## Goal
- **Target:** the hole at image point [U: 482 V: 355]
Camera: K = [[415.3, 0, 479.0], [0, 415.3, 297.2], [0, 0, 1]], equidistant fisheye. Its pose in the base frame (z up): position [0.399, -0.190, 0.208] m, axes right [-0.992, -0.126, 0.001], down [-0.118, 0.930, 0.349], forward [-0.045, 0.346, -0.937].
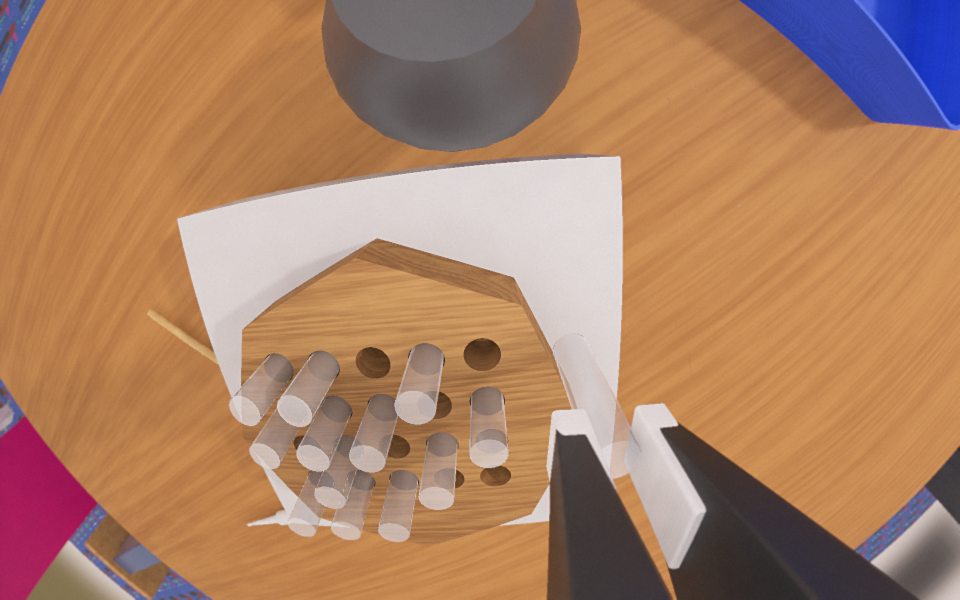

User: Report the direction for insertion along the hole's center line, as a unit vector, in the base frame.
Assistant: [0.00, 0.00, -1.00]
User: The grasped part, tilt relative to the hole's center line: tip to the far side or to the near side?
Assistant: near side
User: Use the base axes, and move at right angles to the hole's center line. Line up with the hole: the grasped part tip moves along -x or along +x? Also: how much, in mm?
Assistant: 24.4 mm +x
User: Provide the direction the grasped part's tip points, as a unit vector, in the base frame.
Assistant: [0.02, -0.03, -1.00]
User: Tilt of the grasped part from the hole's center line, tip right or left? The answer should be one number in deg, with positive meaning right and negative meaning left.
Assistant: 0
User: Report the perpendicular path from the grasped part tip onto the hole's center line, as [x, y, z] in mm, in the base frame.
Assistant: [24.4, 8.6, 0.0]
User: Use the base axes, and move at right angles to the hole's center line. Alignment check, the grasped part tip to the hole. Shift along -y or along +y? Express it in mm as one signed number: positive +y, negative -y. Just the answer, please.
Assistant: 8.6
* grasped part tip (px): (570, 347)
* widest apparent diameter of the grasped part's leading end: 33 px
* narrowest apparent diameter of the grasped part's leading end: 28 px
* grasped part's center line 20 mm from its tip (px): (586, 386)
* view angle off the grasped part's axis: 32°
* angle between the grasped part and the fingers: 4°
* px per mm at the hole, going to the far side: 2.9
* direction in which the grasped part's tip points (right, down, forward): [-0.02, -0.38, 0.92]
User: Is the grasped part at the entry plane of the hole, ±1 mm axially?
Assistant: no
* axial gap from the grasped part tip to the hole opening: 6.2 mm
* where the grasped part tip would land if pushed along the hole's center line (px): (566, 338)
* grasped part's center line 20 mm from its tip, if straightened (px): (585, 384)
